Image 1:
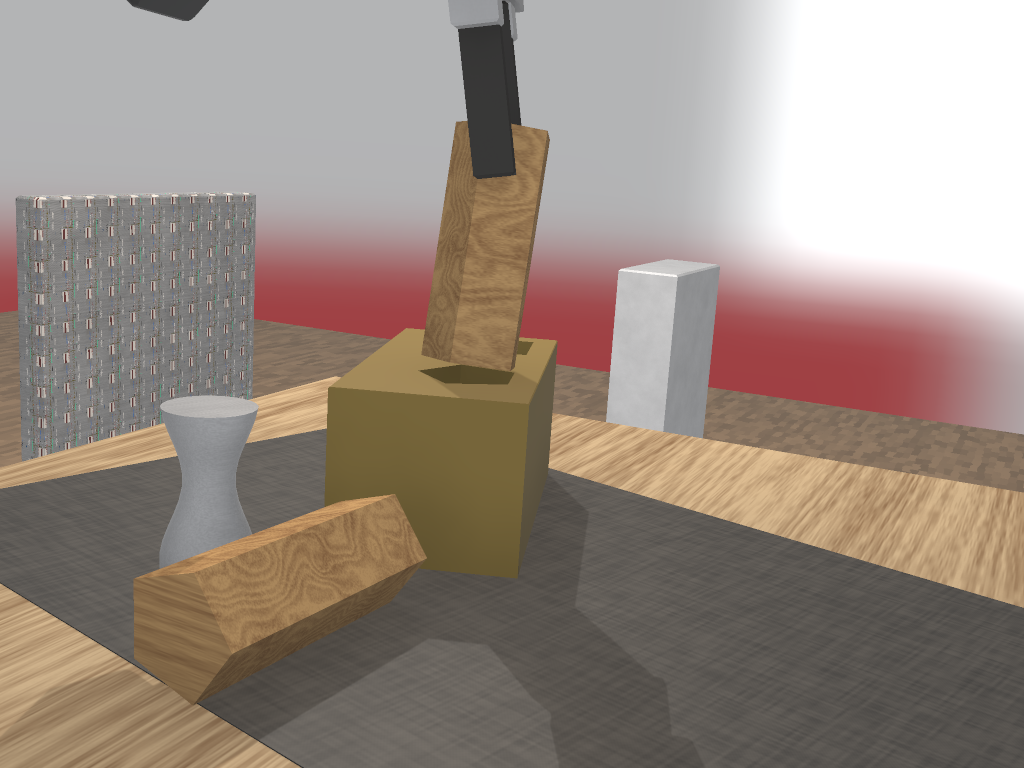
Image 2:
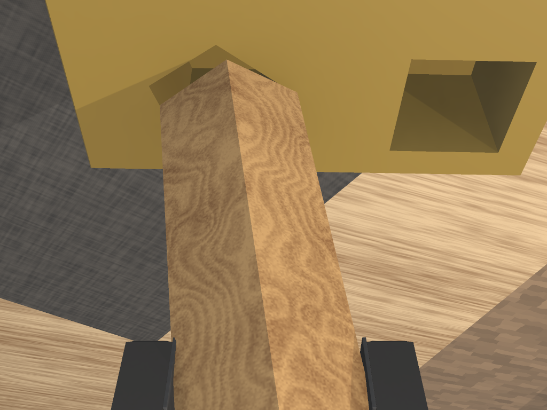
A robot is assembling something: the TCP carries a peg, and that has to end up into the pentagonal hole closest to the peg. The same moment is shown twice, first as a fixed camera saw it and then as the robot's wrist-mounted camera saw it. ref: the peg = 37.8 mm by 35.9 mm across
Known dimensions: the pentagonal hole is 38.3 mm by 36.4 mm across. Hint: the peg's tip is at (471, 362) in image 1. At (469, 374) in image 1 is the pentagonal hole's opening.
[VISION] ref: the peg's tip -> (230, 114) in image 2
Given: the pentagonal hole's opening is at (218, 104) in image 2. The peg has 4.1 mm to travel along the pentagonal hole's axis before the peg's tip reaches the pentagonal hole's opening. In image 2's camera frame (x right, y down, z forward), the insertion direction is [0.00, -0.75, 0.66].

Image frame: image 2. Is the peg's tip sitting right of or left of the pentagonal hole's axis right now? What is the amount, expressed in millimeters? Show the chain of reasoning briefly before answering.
Tip at (230, 114), pentagonal hole at (218, 104)
Gap along the axis ≈ 4.1 mm
Pushed straight in, it lands at (230, 105)
Its miss has a component of 12.1 px right
Scale that way ≈ 3.51 px/mm
Offset = 12.1 / 3.51 = 3.4 mm
So: 3.4 mm right
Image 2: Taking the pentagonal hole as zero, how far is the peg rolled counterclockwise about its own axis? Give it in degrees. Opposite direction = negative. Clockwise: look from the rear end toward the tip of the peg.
2
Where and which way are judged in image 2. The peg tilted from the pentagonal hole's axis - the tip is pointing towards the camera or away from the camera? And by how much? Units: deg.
4° towards
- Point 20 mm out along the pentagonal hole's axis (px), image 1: (472, 323)
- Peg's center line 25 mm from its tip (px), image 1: (481, 298)
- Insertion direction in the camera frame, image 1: [-0.06, 0.98, 0.21]
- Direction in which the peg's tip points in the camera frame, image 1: [-0.15, 0.99, 0.07]
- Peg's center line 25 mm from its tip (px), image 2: (240, 183)
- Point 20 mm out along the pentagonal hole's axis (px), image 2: (214, 153)
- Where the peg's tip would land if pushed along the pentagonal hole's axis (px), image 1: (470, 373)
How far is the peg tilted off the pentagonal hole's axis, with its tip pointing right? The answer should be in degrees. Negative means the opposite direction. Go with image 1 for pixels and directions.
-5
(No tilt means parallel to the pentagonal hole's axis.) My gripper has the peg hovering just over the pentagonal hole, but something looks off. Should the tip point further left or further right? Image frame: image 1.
Further right.
